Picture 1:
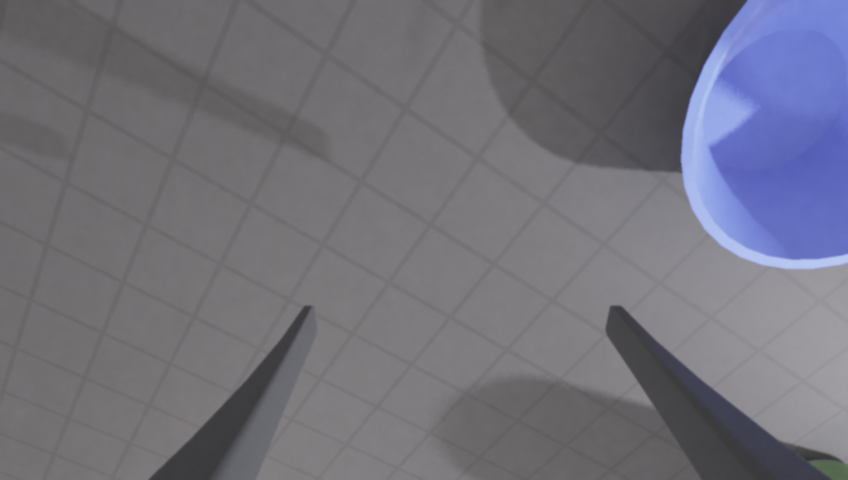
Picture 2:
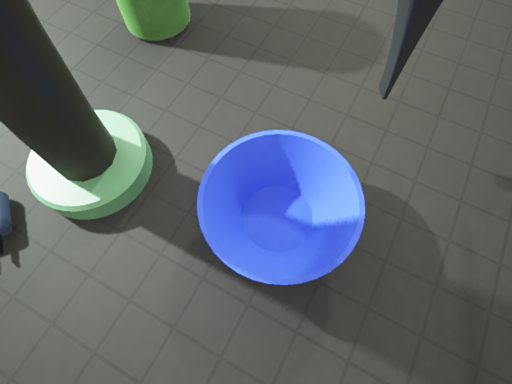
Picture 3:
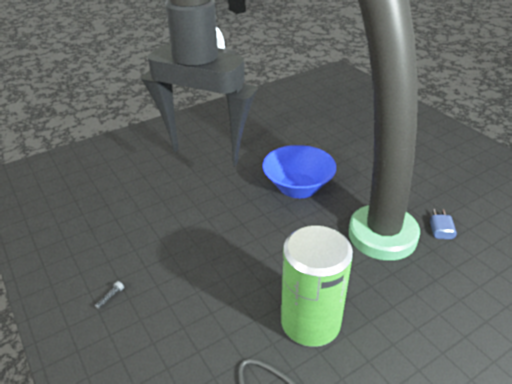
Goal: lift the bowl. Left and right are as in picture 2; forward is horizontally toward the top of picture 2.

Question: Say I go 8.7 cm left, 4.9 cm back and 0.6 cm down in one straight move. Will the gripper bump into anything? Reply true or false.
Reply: false
